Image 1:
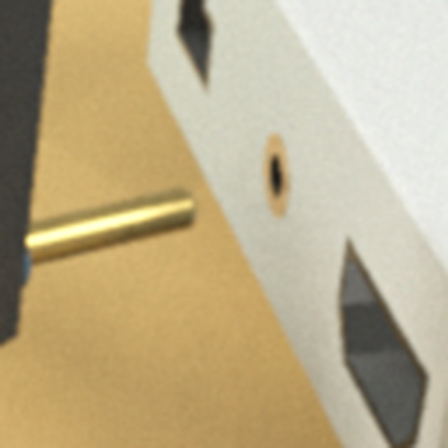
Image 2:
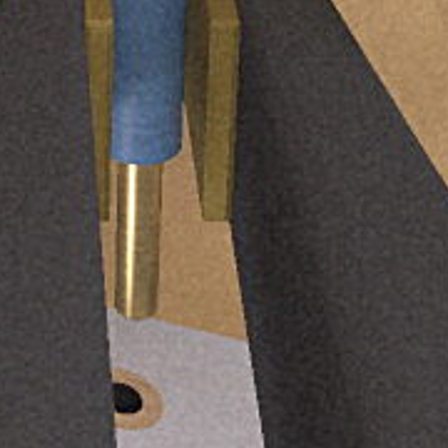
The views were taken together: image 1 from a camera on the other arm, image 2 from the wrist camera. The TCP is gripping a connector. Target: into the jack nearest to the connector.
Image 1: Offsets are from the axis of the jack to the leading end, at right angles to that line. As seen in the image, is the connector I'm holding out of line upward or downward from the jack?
downward
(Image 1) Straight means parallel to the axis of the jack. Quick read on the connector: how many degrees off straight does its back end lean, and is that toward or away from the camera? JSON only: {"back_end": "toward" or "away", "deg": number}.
{"back_end": "toward", "deg": 10}
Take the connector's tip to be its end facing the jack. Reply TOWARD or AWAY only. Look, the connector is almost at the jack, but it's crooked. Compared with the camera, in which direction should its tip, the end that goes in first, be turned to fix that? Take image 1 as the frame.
TOWARD
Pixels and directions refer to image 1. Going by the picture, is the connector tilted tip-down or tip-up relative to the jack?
tip-up
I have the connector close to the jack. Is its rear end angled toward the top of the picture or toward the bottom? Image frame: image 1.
Bottom
